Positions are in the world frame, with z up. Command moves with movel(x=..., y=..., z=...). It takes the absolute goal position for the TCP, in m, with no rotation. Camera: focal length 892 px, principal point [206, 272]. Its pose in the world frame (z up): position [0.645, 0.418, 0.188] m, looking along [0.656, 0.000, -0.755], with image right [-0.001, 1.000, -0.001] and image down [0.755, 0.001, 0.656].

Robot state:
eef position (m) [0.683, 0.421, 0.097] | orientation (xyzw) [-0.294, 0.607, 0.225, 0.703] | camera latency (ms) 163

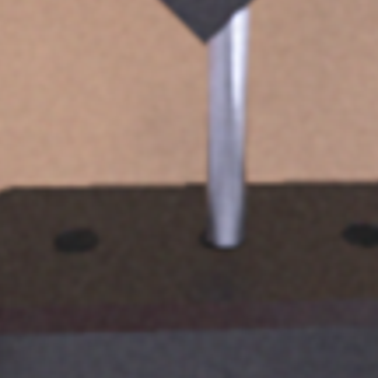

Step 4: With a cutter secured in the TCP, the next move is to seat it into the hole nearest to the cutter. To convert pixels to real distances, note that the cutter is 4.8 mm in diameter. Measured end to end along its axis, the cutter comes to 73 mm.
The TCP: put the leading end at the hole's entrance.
movel(x=0.687, y=0.421, z=0.092)
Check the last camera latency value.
163 ms
